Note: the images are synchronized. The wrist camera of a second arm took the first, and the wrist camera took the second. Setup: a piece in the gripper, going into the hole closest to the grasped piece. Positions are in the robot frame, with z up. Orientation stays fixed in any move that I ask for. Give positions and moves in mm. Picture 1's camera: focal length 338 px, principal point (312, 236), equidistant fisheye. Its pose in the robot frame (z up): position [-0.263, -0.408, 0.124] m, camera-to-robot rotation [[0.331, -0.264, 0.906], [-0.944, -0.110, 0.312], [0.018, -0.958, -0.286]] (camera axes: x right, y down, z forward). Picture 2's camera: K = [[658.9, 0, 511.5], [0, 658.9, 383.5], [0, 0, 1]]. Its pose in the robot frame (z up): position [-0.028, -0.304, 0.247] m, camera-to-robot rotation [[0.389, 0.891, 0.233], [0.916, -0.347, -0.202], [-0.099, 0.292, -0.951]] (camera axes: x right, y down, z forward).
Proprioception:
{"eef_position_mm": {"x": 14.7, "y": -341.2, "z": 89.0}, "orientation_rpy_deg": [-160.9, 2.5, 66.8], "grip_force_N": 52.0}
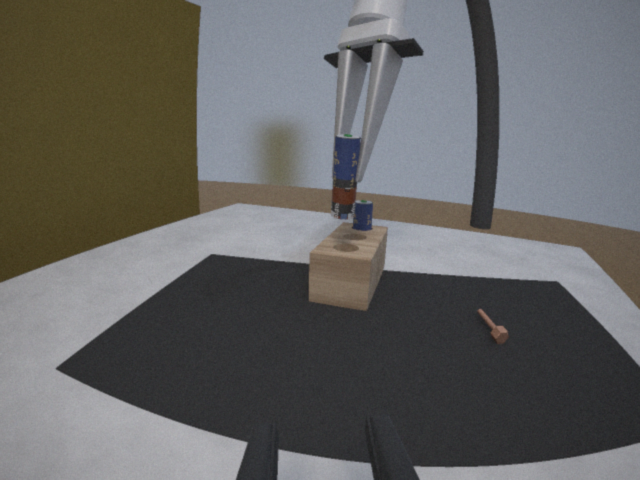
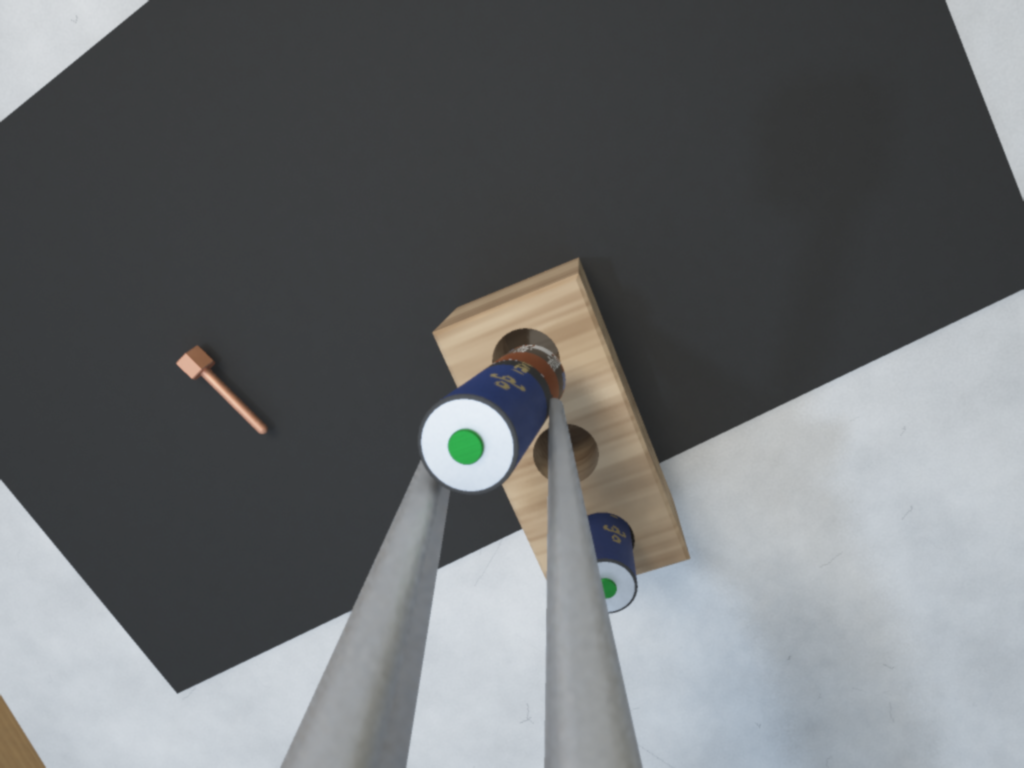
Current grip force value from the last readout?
52.0 N

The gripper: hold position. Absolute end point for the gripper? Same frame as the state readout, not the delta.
{"x": 14.7, "y": -341.2, "z": 89.0}
